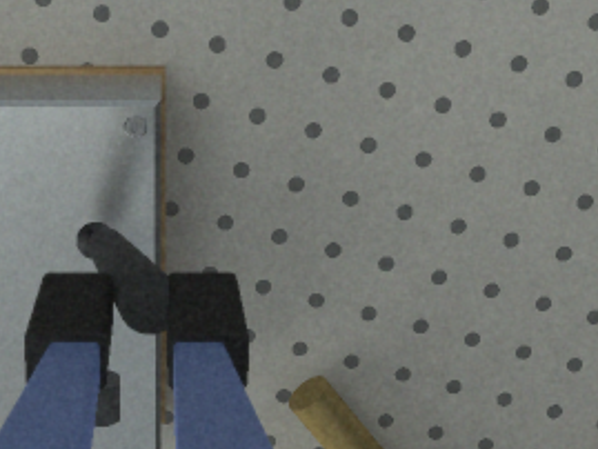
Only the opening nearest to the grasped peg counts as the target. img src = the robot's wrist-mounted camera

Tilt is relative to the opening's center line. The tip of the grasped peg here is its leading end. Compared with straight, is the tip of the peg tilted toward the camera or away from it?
The tip is tilted 17° away from the camera.

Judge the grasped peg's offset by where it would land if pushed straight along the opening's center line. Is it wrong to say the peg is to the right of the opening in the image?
No

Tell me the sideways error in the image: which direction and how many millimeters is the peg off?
Right, 2.4 mm

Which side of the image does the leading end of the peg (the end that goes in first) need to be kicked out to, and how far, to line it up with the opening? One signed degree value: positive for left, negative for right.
-4°

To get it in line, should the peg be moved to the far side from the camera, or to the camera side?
To the far side from the camera, 3.7 mm.
